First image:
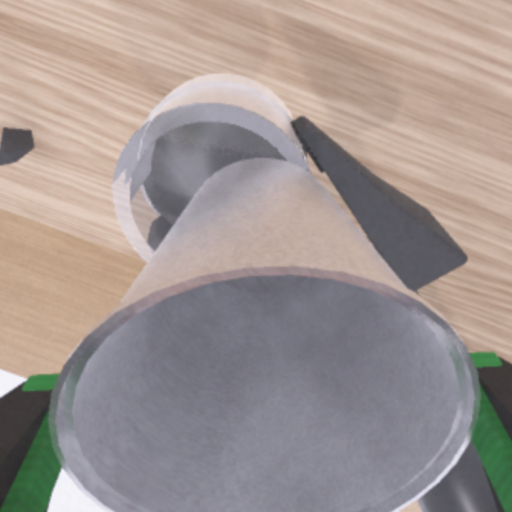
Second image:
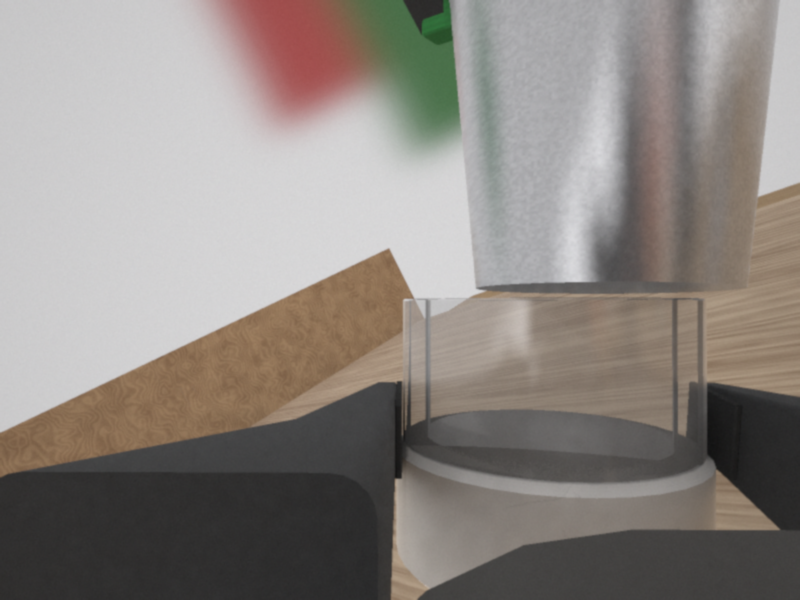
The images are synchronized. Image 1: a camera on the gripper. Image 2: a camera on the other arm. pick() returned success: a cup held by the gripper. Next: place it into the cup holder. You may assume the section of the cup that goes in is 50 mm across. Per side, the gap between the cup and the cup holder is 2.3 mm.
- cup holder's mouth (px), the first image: (217, 207)
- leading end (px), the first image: (263, 231)
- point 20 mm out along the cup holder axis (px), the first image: (211, 237)
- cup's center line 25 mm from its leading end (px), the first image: (265, 272)
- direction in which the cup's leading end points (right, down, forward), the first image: [-0.07, -0.49, 0.87]
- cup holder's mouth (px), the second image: (544, 299)
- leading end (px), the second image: (600, 289)
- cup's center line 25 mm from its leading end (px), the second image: (601, 165)
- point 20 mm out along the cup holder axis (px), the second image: (544, 212)
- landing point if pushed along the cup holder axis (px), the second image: (600, 298)
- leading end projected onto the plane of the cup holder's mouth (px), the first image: (263, 229)

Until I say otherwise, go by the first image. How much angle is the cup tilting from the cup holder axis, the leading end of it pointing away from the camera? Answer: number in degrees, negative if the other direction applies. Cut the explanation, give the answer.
1

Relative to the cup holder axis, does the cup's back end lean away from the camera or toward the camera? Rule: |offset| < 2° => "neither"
neither

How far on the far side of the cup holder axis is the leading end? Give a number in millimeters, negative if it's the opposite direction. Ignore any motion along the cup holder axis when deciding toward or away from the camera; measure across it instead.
6.6

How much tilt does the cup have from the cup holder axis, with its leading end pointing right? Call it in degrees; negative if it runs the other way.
0
